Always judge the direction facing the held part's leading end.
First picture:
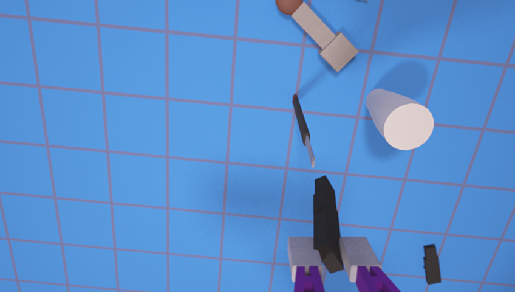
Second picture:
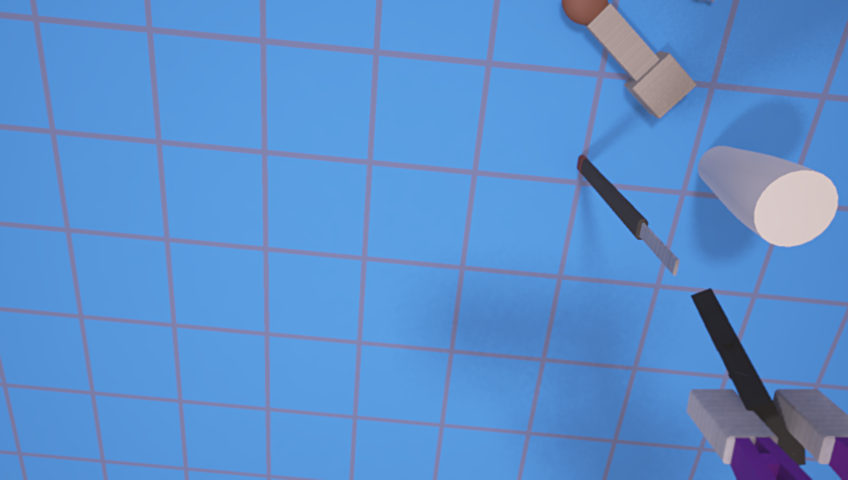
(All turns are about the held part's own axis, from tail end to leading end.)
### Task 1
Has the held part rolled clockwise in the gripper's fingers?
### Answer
Yes
